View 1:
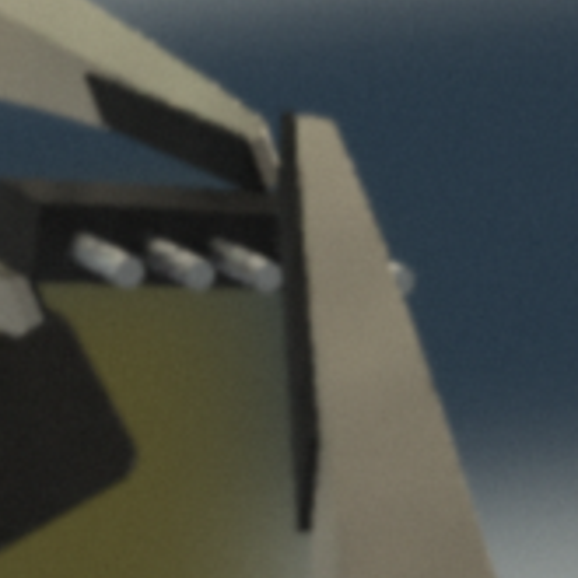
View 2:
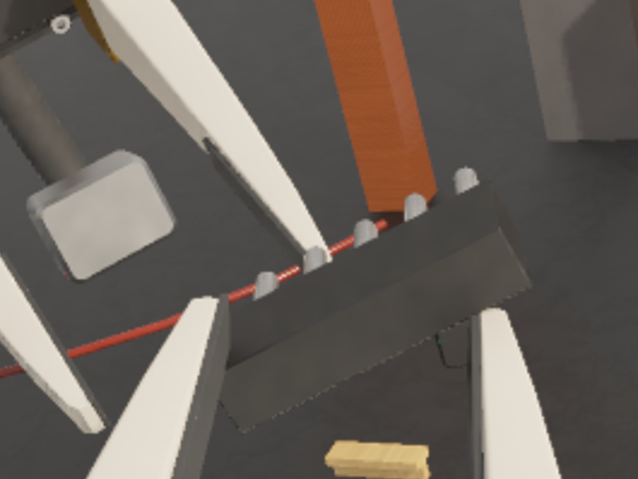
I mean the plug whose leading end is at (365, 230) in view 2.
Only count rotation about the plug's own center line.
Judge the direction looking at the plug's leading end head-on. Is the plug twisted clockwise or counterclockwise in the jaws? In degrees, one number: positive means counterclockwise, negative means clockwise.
-31

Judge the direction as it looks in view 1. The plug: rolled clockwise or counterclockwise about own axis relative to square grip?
clockwise

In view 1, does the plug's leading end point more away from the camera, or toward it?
toward

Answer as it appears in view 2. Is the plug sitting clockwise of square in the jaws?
no

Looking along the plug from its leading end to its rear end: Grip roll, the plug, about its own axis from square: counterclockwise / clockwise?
clockwise
